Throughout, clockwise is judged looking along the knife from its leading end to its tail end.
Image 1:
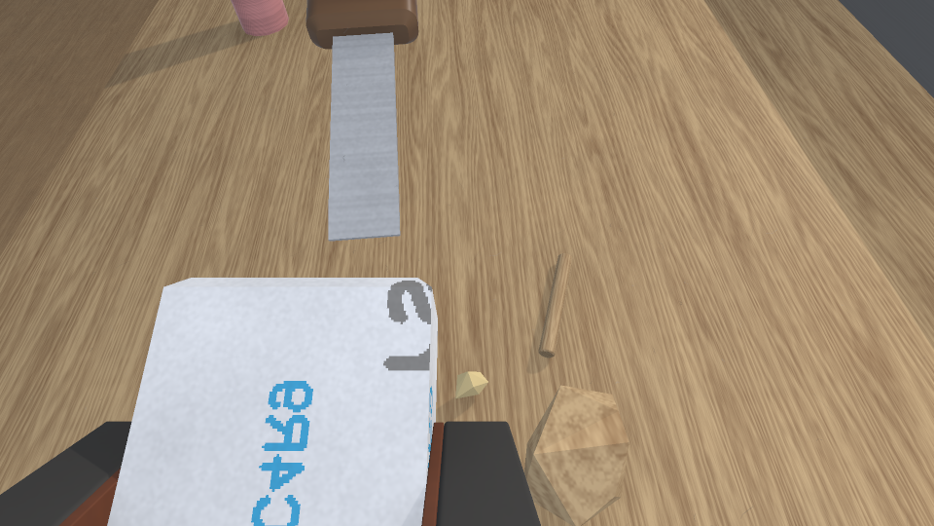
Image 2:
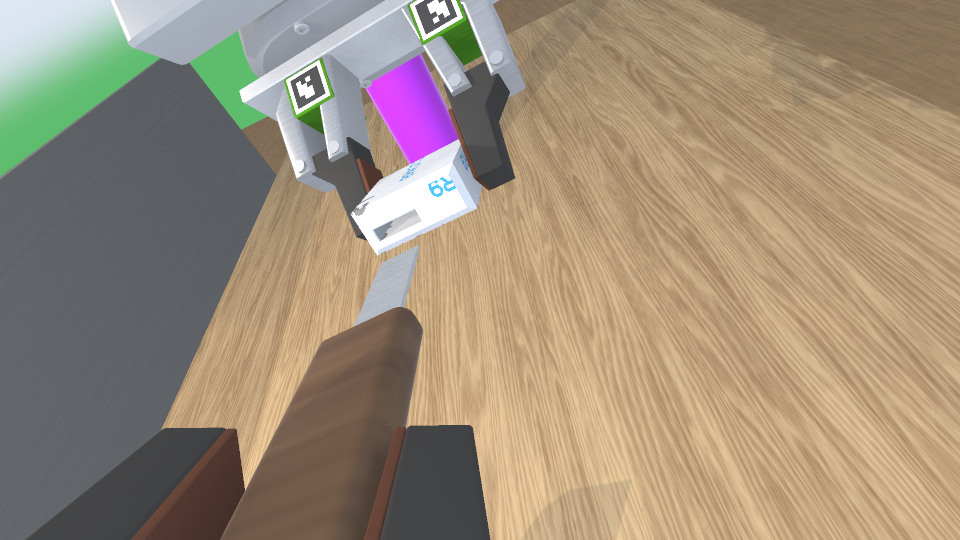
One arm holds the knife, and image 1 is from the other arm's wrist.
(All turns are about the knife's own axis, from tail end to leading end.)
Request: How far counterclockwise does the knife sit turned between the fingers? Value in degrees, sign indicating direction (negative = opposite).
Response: -26
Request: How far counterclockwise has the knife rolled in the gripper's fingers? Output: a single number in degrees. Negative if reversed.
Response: -26
